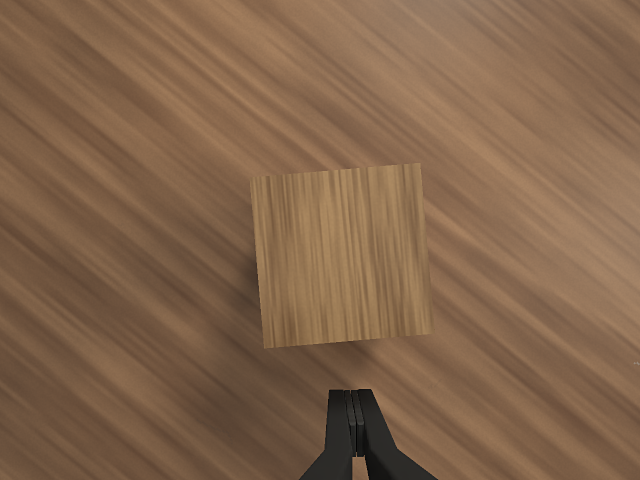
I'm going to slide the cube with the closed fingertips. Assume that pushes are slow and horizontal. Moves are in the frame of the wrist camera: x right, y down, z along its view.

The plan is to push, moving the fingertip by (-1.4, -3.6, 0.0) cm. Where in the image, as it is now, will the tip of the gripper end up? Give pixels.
(309, 297)

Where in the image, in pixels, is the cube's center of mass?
(337, 252)

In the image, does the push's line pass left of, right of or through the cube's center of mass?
Left of it

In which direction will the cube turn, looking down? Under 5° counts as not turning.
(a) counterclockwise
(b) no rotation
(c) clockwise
c
